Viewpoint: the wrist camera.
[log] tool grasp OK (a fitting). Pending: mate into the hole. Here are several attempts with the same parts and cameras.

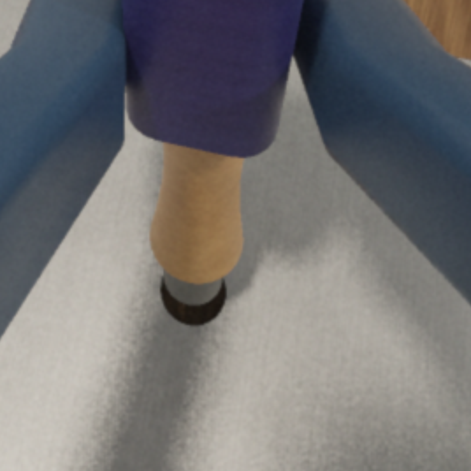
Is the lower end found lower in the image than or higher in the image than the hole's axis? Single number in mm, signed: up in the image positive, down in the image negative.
+1.4
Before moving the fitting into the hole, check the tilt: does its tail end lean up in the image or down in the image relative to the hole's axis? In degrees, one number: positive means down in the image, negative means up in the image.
-7
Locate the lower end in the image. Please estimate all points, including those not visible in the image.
(192, 276)
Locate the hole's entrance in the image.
(193, 290)
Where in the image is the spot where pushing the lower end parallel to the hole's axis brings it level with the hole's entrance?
(192, 281)

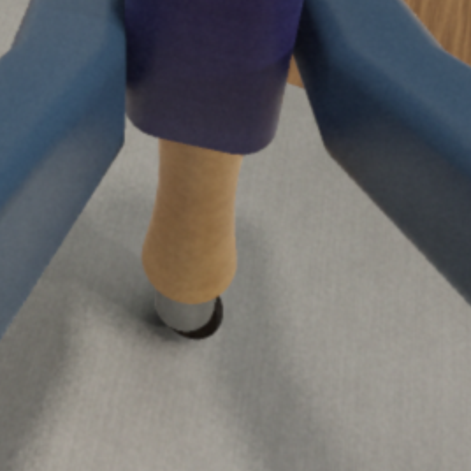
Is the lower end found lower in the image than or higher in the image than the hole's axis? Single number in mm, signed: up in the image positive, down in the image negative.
-0.9
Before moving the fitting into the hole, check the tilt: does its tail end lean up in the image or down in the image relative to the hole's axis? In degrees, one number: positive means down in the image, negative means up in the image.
0
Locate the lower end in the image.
(184, 302)
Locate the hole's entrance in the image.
(191, 305)
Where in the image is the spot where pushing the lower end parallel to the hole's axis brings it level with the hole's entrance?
(178, 310)
